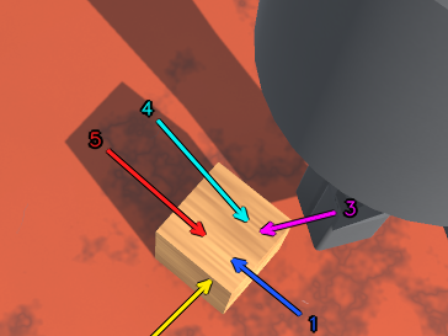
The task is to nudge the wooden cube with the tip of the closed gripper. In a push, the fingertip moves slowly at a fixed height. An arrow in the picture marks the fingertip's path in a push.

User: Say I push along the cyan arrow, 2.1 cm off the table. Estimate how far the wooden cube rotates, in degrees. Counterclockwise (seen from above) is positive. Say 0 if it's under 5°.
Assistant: -43
